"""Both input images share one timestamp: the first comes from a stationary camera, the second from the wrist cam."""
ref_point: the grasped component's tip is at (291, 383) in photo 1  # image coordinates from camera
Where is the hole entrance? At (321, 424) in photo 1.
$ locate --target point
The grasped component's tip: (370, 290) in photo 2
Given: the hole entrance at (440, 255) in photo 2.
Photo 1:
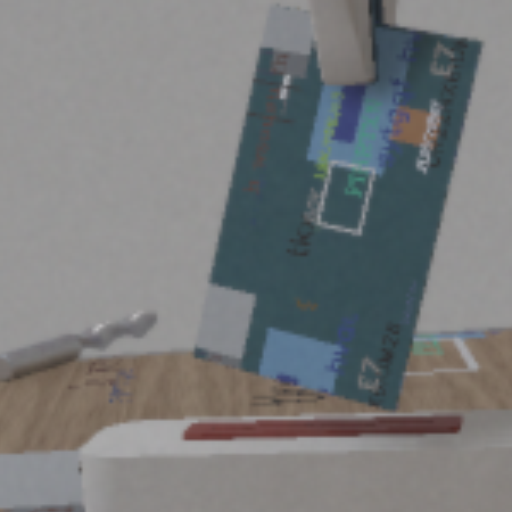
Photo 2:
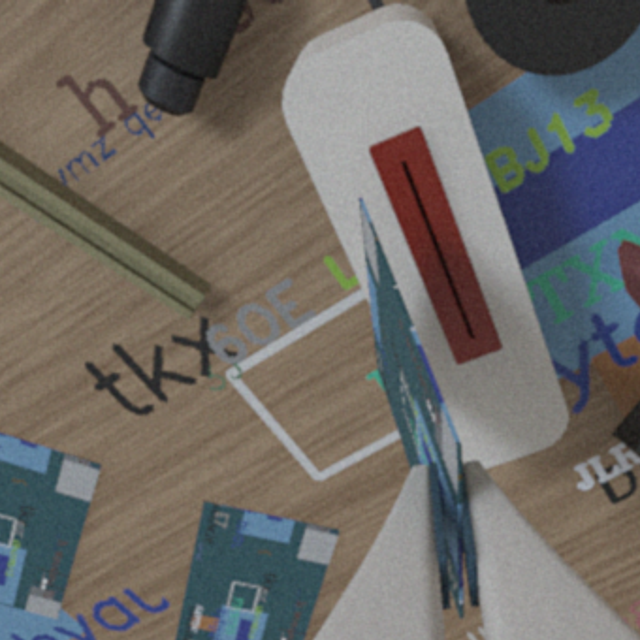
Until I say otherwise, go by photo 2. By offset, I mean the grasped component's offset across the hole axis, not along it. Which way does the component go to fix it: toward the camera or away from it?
Toward the camera, 2.6 mm.
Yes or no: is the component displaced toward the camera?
No
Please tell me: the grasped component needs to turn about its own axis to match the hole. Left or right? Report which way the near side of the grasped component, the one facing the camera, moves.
Left
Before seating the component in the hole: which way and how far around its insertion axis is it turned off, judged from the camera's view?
clockwise 17°
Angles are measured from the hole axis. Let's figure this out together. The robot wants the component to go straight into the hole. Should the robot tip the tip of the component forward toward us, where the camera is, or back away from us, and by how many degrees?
Back away from us, 13 degrees.
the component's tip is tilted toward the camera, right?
yes
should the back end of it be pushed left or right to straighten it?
left
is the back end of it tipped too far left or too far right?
right
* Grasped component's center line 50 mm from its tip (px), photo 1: (338, 176)
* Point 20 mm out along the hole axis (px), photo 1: (316, 345)
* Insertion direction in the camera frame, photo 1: [0.09, 0.98, 0.20]
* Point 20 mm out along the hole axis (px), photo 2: (445, 284)
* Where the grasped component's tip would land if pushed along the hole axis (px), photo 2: (370, 270)
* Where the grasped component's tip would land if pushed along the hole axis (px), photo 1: (295, 442)
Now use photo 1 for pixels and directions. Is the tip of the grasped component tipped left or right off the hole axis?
Left
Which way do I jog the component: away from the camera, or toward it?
away
